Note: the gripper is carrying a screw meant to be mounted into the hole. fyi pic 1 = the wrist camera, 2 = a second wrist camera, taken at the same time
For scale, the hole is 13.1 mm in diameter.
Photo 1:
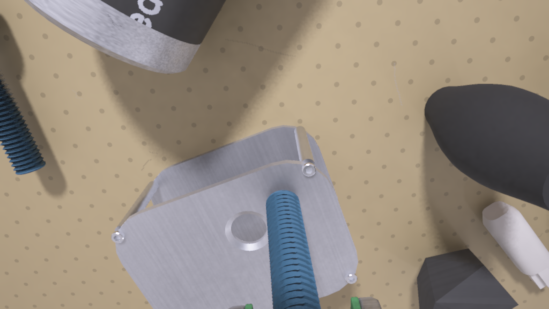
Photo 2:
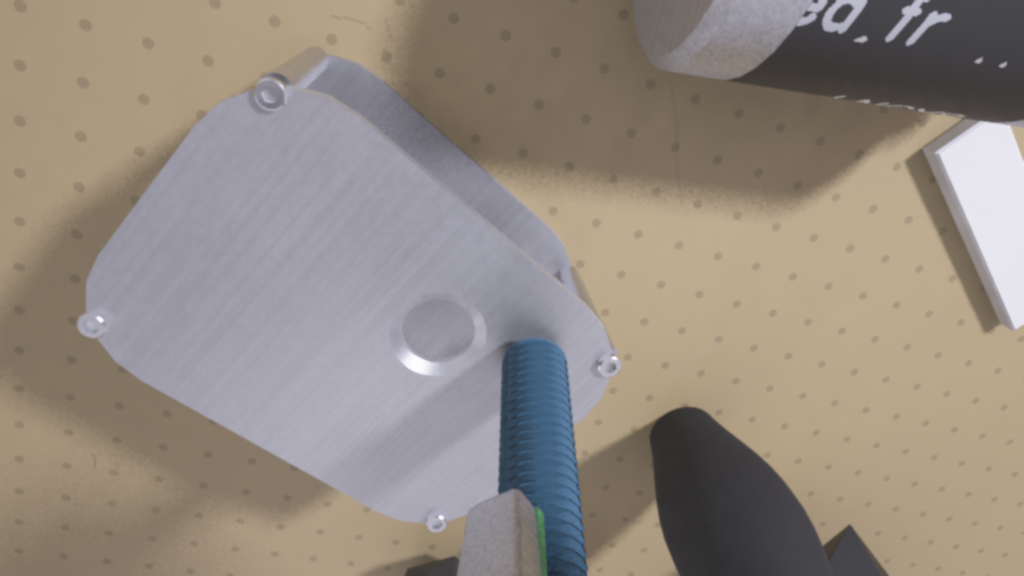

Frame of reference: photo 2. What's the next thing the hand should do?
Swing the screw's back end 7.6 deg right and 6.3 deg to the near side, pivoting on its tip. Shift the screw 16.3 mm left and 7.2 mm to the near side. Then guide it straight in.
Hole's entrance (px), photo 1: (248, 231)
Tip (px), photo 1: (282, 202)
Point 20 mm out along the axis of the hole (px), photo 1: (244, 269)
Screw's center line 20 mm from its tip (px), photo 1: (288, 246)
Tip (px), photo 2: (534, 361)
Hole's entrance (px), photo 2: (438, 335)
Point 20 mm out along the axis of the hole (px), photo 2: (440, 403)
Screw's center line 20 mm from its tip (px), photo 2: (537, 445)
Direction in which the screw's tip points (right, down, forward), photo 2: [0.01, -0.55, 0.83]
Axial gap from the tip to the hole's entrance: 2.1 mm
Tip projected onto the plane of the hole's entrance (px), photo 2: (532, 355)
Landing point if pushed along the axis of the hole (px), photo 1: (282, 199)
